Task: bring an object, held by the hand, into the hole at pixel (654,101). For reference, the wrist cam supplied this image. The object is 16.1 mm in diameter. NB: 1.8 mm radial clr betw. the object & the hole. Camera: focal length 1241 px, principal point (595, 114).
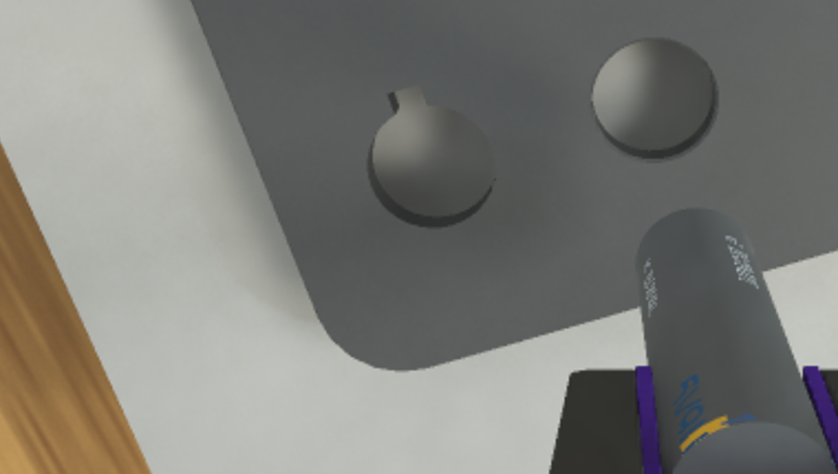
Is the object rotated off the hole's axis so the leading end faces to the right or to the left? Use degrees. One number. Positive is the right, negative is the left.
0
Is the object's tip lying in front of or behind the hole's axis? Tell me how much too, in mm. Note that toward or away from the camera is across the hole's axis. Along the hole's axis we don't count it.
behind, 14 mm
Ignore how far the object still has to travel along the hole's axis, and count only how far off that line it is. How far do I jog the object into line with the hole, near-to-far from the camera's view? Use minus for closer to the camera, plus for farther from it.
-14 mm
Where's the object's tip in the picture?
(695, 264)
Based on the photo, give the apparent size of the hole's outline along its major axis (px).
124 px
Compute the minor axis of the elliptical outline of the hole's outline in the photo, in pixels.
118 px
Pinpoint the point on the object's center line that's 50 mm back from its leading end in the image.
(743, 461)
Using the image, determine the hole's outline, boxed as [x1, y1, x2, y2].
[592, 40, 715, 159]
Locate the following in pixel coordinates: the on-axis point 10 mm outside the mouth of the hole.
(657, 117)
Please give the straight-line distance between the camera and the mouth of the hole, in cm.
19.8 cm
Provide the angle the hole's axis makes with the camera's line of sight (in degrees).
15 degrees
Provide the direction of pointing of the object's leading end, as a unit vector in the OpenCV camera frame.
[-0.02, -0.26, 0.96]
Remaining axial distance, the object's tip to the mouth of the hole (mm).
35 mm
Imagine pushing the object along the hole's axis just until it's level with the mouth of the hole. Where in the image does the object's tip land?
(676, 182)
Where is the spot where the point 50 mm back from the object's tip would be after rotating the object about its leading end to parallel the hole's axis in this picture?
(739, 461)
